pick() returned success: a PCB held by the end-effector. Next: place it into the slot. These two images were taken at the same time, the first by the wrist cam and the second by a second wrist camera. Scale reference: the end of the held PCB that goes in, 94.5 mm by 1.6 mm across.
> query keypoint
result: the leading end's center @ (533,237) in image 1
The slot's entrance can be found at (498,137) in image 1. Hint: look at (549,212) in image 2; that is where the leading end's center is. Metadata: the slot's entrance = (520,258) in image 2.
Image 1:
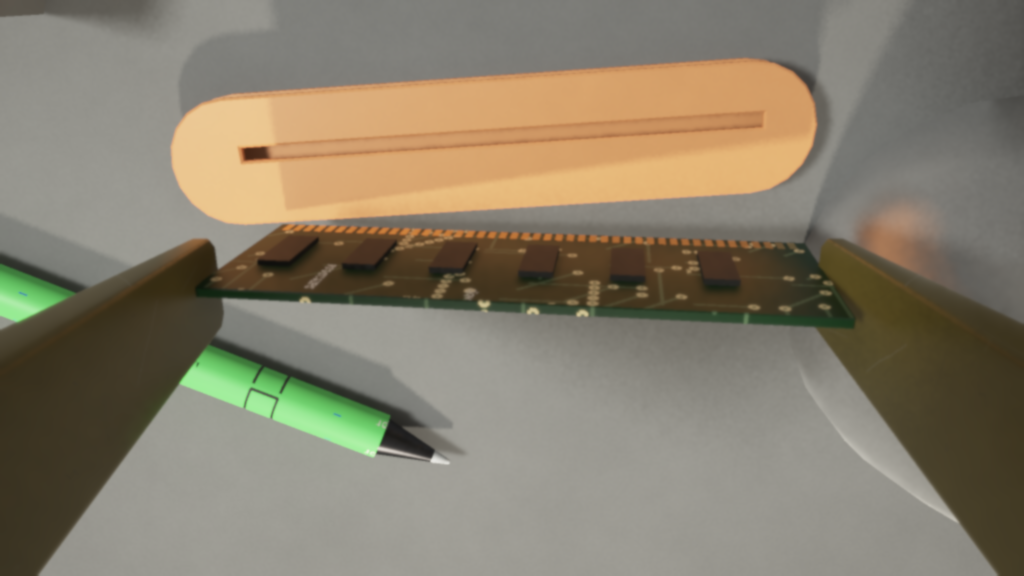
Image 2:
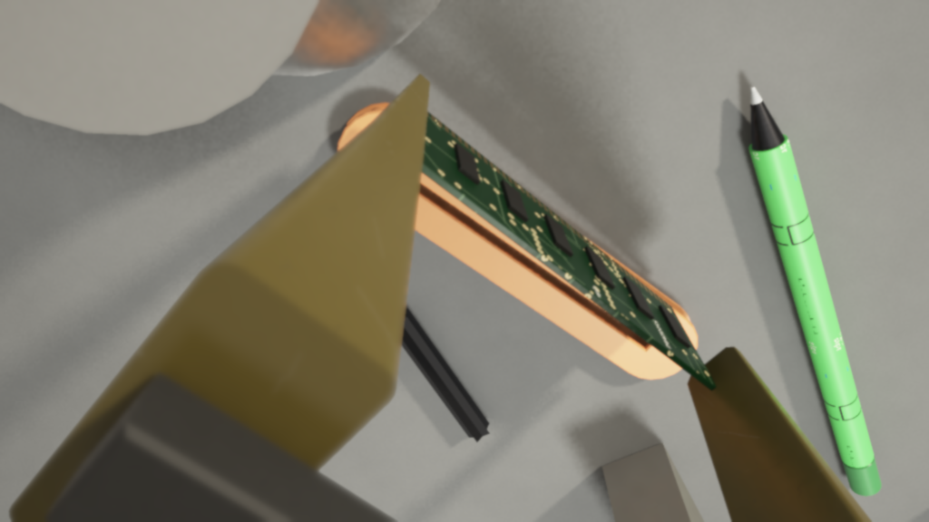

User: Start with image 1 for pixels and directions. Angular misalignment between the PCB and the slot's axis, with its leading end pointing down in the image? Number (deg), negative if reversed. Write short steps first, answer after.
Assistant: Leading end at (533,237)
30 mm back along its center line: (511,297)
If it were straight, that would be at (532,297)
The difference has a component of 0.5 px down in the image
At about 6.37 px/mm, that's 0.5 / 6.37 = 0.1 mm
Its rear end leans asin(0.1 / 30) = 0° that way
Answer: 0

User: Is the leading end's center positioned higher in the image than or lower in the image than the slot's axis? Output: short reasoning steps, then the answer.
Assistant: Leading end at (533,237), slot at (498,137)
Gap along the axis ≈ 7.1 mm
Pushed straight in, it lands at (534,225)
Its miss has a component of 87.8 px down in the image
Scale that way ≈ 5.29 px/mm
Offset = 87.8 / 5.29 = 16.6 mm
Answer: lower

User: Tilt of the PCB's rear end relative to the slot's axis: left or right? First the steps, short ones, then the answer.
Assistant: Leading end at (533,237)
30 mm back along its center line: (511,297)
If it were straight, that would be at (532,297)
The difference has a component of 21.1 px left
At about 6.84 px/mm, that's 21.1 / 6.84 = 3.1 mm
Its rear end leans asin(3.1 / 30) = 6° that way, so its leading end points right
Answer: left

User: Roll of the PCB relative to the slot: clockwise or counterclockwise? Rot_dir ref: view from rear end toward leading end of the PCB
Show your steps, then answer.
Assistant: Across its leading end, its midline runs from (295,228) to (789,246)
Matched to the slot, that would run from (298,244) to (791,229)
So it's rolled about 4° clockwise
Answer: clockwise

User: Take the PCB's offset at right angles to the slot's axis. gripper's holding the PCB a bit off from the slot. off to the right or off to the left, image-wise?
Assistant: to the right

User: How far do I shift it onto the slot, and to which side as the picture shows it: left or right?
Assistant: 6.5 mm to the left

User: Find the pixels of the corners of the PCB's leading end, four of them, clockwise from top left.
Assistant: (295,224), (790,242), (789,250), (296,232)

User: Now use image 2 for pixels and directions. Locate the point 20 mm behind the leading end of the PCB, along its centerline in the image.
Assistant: (565,252)

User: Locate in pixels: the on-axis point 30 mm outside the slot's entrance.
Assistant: (529,317)

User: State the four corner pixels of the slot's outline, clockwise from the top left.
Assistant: (381,156), (648,341), (642,347), (375,163)

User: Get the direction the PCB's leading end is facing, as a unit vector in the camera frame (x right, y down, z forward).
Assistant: [-0.09, -0.52, 0.85]

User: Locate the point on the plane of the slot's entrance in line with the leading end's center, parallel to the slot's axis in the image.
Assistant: (546,201)
